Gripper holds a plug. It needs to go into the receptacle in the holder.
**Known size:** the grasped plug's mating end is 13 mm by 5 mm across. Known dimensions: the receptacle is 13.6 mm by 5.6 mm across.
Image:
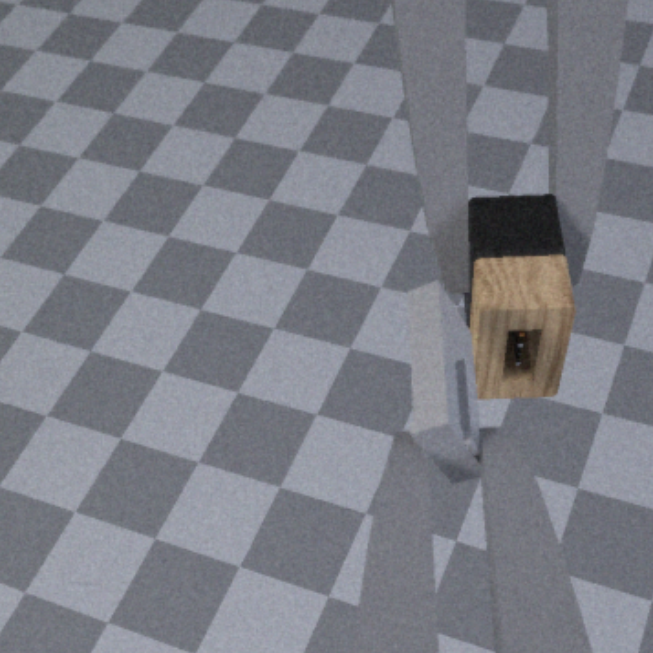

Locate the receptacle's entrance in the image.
[521, 356]
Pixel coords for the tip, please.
[440, 311]
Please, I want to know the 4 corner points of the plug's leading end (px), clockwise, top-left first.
[407, 290], [437, 278], [471, 331], [442, 341]
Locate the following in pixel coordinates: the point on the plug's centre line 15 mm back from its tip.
[445, 388]
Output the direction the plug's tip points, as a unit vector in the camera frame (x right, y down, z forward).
[-0.03, -0.87, 0.50]
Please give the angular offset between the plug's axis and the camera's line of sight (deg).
47.4°
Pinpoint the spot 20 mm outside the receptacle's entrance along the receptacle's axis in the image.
[533, 453]
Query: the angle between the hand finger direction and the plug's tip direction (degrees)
0.0°
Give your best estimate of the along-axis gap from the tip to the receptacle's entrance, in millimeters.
3.7 mm
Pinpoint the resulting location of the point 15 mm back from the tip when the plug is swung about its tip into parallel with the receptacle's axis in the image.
[445, 388]
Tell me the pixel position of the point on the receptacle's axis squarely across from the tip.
[523, 373]
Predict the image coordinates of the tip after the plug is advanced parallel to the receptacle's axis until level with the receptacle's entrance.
[438, 293]
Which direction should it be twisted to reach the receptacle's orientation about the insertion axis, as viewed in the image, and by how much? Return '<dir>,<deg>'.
clockwise,25.0
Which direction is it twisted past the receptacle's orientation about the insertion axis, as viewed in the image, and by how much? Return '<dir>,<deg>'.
counterclockwise,25.0
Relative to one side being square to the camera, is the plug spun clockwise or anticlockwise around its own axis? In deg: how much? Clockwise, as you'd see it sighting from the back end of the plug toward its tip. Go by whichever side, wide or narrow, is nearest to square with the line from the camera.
anticlockwise, 20.9°
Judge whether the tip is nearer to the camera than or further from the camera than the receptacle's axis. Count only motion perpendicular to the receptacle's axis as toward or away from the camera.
nearer
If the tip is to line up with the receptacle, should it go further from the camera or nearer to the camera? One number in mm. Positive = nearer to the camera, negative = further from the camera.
-17.8
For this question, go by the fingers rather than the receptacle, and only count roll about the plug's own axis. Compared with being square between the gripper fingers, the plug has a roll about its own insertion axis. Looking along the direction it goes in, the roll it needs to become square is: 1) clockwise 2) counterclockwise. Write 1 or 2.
1
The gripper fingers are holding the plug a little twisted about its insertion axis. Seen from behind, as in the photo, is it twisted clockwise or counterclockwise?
Counterclockwise
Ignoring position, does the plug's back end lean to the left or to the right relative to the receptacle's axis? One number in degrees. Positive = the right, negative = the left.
0.0
